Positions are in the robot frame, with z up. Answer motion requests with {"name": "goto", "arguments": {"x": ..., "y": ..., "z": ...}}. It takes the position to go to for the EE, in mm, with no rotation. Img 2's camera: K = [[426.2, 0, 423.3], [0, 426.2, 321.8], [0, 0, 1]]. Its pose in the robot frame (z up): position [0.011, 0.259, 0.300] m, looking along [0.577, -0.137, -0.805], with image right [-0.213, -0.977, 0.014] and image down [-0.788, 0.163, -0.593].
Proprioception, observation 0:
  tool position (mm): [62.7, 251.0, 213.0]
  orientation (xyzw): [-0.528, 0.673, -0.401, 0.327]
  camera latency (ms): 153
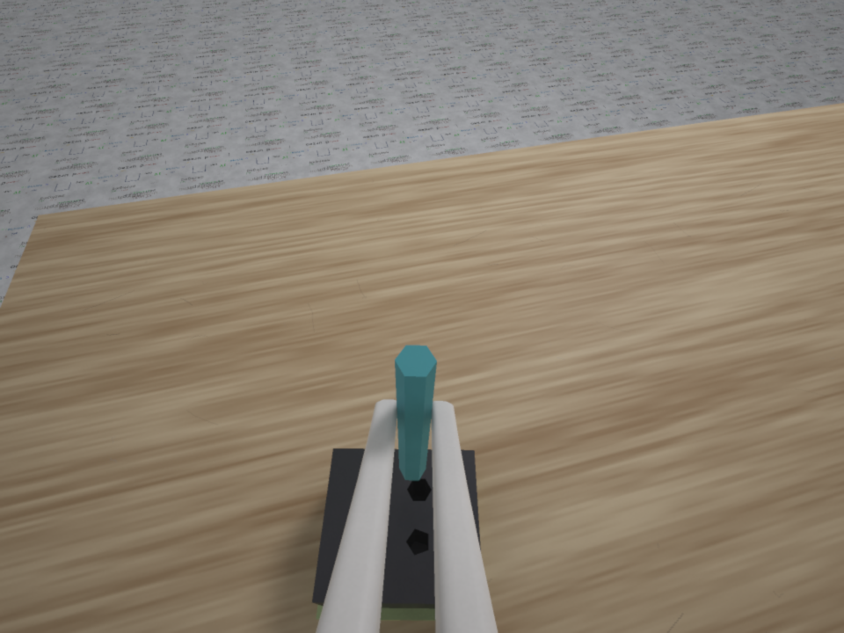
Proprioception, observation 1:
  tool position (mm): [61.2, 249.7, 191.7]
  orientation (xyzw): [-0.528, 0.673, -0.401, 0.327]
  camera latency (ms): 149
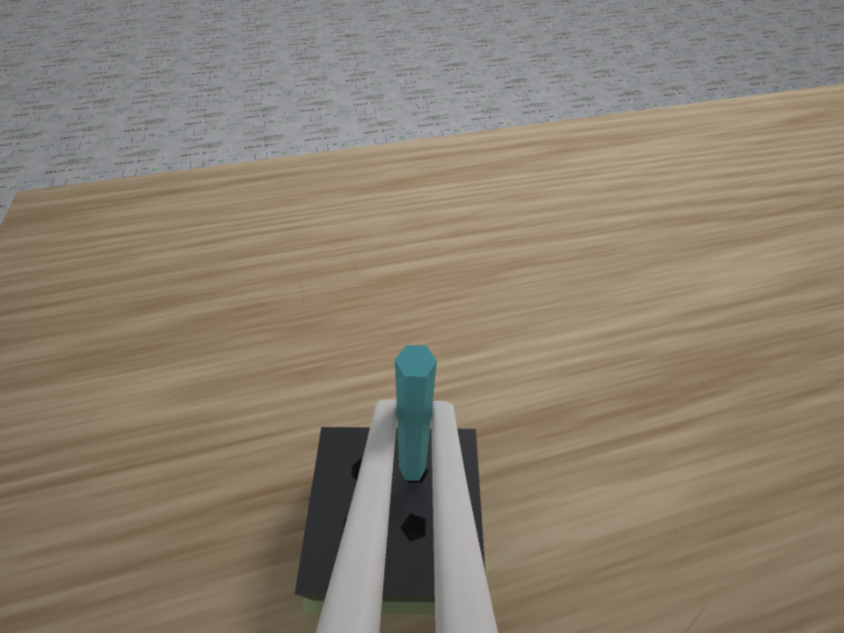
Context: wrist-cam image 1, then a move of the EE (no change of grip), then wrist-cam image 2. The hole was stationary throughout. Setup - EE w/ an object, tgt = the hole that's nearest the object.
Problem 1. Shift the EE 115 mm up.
{"name": "goto", "arguments": {"x": 61.2, "y": 249.7, "z": 306.7}}
